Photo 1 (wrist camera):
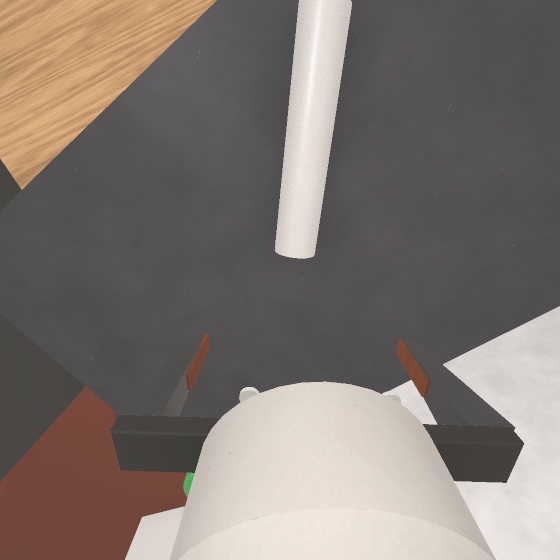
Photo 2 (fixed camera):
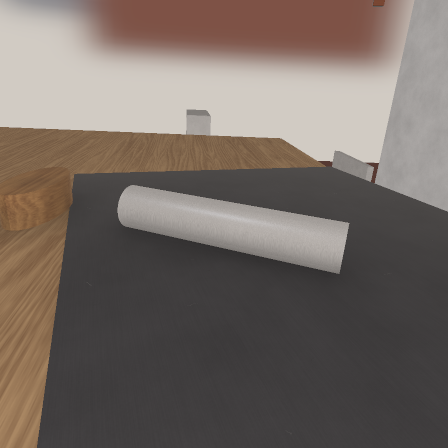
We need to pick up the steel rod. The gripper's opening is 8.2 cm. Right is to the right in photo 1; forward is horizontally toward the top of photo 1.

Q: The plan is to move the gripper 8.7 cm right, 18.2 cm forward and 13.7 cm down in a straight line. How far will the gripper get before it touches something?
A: All the way
